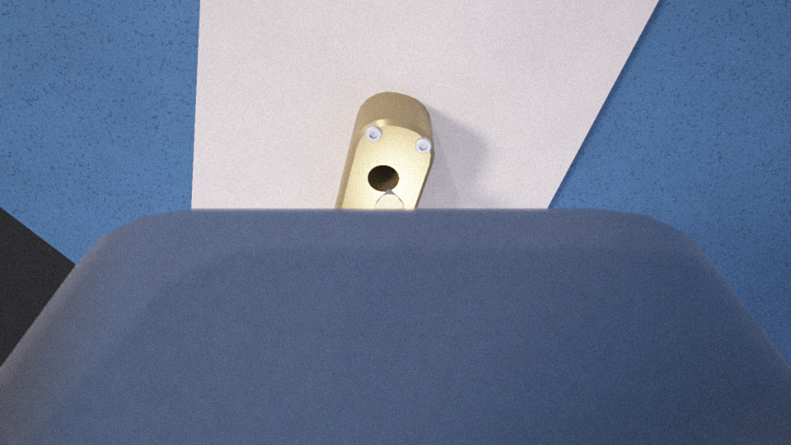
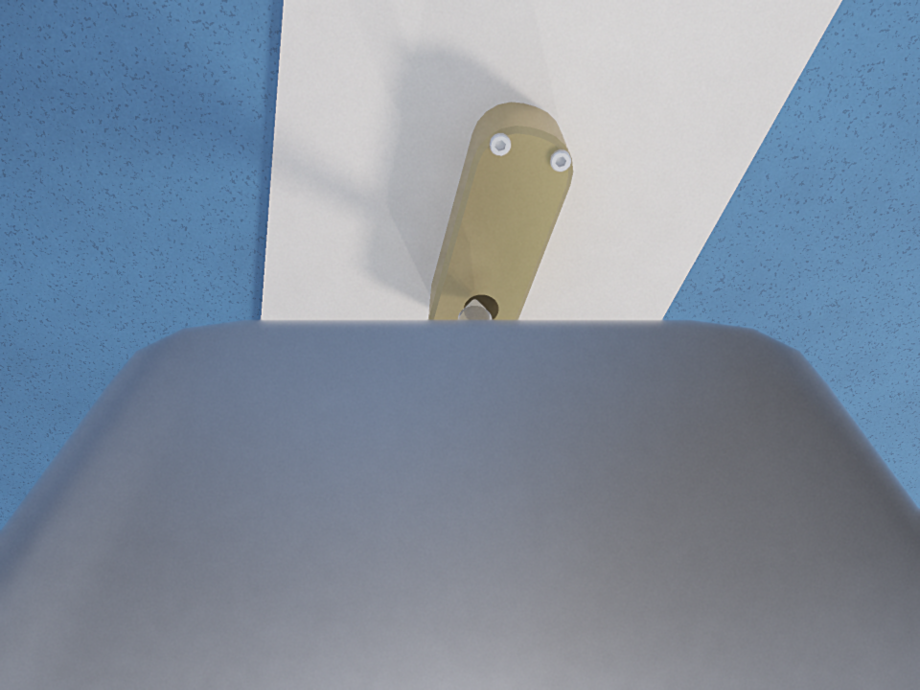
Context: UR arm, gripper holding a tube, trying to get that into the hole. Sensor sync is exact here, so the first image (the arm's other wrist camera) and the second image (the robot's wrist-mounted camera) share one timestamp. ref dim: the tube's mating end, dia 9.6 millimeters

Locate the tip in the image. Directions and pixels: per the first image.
x=389, y=192

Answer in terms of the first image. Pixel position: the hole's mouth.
x=383, y=178

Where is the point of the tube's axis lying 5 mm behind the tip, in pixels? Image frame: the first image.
x=389, y=200

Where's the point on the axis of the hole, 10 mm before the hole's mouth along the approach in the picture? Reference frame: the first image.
x=382, y=195

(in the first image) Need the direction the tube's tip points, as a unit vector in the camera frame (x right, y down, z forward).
[-0.01, -0.60, 0.80]

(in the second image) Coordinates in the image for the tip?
x=474, y=302

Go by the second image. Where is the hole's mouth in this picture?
x=481, y=309

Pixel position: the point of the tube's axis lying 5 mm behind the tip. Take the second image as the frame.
x=474, y=312

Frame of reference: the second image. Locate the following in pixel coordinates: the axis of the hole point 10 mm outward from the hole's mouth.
x=481, y=328

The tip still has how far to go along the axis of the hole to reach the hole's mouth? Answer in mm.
2.3 mm

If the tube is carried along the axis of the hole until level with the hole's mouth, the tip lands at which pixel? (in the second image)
x=474, y=298

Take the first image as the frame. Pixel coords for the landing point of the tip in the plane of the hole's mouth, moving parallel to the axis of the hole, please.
x=389, y=188

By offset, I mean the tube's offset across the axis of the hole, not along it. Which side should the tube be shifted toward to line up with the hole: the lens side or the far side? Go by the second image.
the far side

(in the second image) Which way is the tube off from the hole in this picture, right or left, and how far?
Left, 1.9 mm

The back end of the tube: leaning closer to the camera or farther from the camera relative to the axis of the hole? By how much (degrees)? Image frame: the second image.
0°

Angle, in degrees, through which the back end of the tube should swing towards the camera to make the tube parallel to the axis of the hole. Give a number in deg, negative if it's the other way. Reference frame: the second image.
0
